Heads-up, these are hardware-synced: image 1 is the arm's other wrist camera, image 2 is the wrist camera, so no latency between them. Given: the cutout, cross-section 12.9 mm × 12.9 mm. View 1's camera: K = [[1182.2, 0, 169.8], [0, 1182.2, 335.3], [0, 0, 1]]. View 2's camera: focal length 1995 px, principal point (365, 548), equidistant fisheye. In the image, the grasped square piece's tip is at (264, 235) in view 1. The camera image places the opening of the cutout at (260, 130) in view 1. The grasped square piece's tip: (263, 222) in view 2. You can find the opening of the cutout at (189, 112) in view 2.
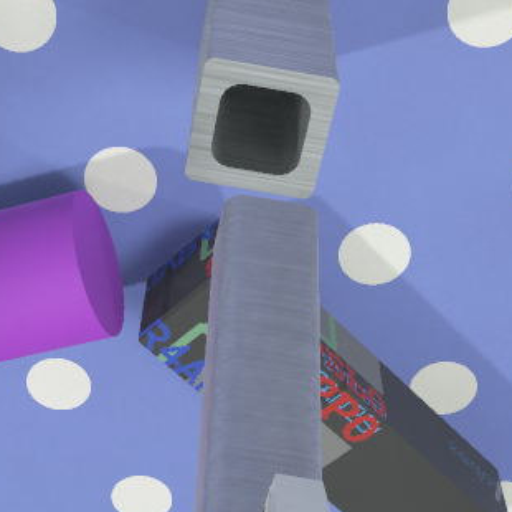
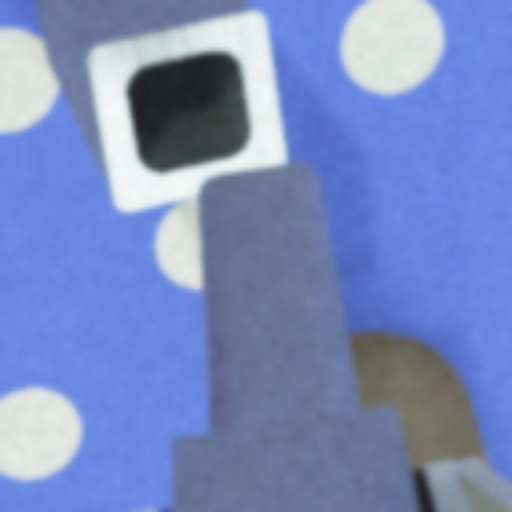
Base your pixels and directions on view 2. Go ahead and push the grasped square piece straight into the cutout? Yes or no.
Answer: No. Tilt the grasped square piece's back end 11.3° to the right and 2.4° toward the top of the picture, pivoting on its tip. Then slide it straight in.
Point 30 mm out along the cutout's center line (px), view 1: (259, 236)
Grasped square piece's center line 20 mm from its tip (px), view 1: (260, 357)
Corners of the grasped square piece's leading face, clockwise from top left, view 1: (226, 191), (321, 207), (300, 276), (210, 262)
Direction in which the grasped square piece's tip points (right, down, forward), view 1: [0.08, -0.72, 0.69]
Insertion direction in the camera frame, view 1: [0.06, -0.57, 0.82]
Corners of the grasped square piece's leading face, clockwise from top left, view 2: (192, 176), (316, 157), (331, 267), (211, 285)
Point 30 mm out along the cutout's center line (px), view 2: (258, 217)
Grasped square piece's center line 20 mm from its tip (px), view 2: (275, 324)
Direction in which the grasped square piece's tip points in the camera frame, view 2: [-0.10, -0.57, 0.81]
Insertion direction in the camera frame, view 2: [-0.29, -0.52, 0.81]
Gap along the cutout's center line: 30 mm
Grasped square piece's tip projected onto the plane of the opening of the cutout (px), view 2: (193, 116)
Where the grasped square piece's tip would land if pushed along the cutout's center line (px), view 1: (264, 128)

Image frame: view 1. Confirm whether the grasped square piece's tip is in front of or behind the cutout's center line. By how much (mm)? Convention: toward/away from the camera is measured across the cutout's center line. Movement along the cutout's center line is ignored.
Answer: 0 mm
